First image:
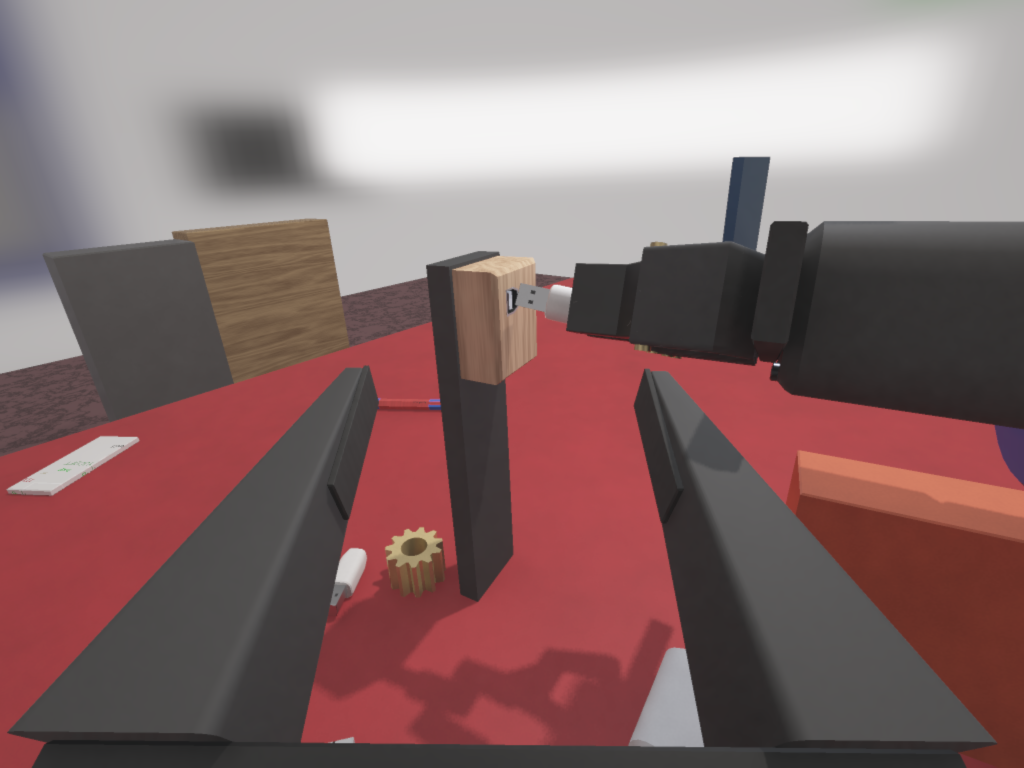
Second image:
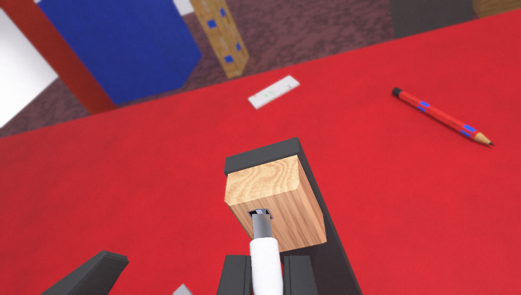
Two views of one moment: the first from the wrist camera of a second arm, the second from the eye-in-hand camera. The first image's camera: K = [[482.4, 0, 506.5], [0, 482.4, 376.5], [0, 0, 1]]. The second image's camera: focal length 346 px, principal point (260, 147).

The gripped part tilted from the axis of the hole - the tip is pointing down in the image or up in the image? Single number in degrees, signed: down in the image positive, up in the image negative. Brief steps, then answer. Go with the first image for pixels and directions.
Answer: Tip at (520, 295)
10 mm back along its center line: (546, 300)
If it were straight, that would be at (545, 297)
The difference has a component of 3.6 px down in the image
At about 2.85 px/mm, that's 3.6 / 2.85 = 1.3 mm
Its back end leans asin(1.3 / 10) = 7° that way, so its tip points up in the image
Answer: -7

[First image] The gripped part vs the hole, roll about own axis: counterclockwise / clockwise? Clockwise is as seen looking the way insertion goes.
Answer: Clockwise

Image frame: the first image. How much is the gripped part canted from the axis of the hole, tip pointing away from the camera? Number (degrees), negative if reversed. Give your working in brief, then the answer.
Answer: Tip at (520, 295)
10 mm back along its center line: (546, 300)
If it were straight, that would be at (545, 297)
The difference has a component of 1.1 px away from the camera
At about 1.17 px/mm, that's 1.1 / 1.17 = 0.9 mm
Its back end leans asin(0.9 / 10) = 5° that way, so its tip points towards the camera
Answer: -5

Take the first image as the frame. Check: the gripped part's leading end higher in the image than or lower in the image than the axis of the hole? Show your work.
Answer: Tip at (520, 295), hole at (512, 300)
Gap along the axis ≈ 3.1 mm
Pushed straight in, it lands at (513, 294)
Its miss has a component of 6.2 px up in the image
Scale that way ≈ 2.75 px/mm
Offset = 6.2 / 2.75 = 2.3 mm
Answer: Higher

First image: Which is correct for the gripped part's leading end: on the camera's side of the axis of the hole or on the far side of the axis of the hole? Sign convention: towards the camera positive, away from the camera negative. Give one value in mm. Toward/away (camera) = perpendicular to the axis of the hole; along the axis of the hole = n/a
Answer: -0.4
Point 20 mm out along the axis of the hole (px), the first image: (562, 305)
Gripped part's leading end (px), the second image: (260, 218)
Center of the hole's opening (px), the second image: (260, 216)
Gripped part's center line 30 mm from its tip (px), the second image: (268, 291)
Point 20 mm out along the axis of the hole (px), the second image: (259, 257)
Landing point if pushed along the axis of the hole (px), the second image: (261, 212)
